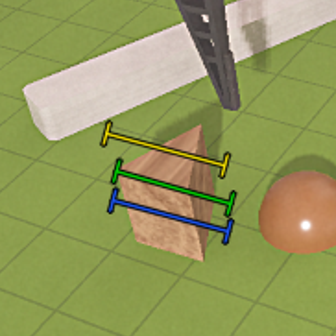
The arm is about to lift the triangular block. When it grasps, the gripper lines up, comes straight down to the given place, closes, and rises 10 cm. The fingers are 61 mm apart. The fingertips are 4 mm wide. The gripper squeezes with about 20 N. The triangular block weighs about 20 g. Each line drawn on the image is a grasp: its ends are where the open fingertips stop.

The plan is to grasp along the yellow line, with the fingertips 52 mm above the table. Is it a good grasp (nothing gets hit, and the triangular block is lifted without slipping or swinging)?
No
